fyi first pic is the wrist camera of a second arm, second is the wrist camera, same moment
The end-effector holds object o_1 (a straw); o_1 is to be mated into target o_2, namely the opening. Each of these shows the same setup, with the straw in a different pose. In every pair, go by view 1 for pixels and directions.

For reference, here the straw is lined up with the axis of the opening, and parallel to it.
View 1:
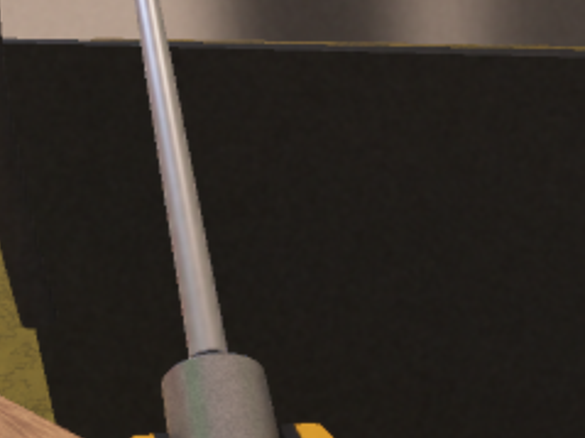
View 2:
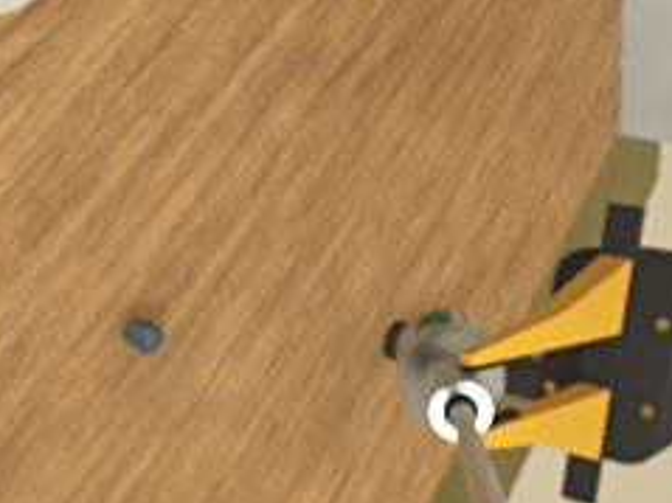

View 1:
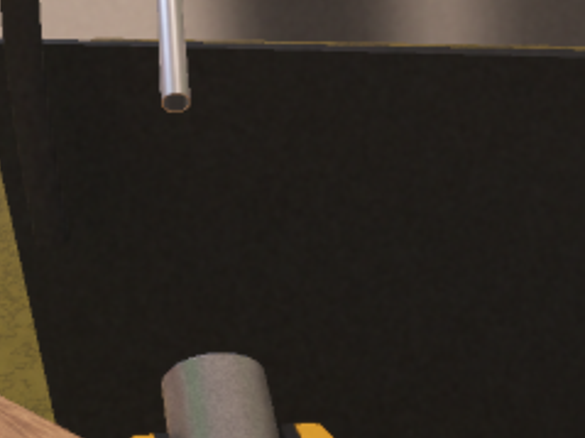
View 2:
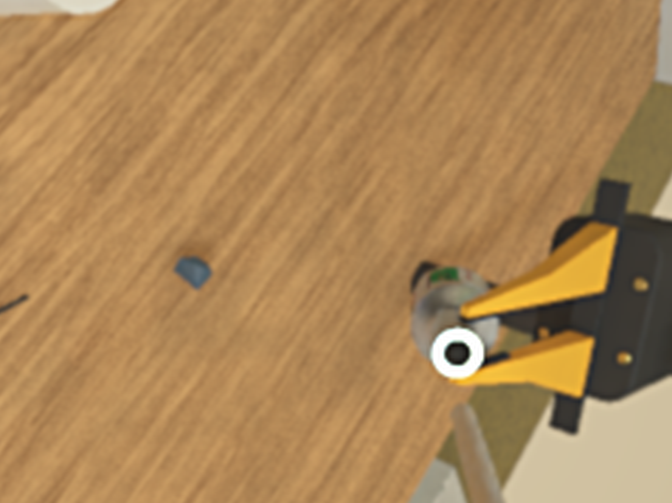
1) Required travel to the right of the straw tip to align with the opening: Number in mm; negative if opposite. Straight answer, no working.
-2.5
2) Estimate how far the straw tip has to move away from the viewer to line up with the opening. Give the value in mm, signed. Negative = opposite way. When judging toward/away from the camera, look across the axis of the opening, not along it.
-1.9
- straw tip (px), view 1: x=175, y=102
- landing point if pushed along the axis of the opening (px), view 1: x=228, y=380
